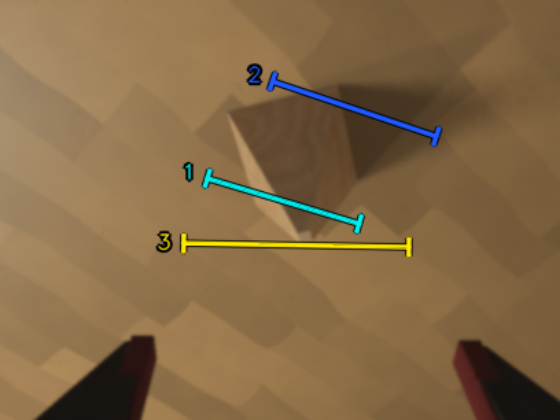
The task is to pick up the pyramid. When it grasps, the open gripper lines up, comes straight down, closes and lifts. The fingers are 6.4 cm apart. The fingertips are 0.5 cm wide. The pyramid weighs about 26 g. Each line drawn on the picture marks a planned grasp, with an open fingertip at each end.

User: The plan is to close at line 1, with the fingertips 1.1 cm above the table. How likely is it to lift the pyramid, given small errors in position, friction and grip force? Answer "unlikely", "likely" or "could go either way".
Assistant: unlikely
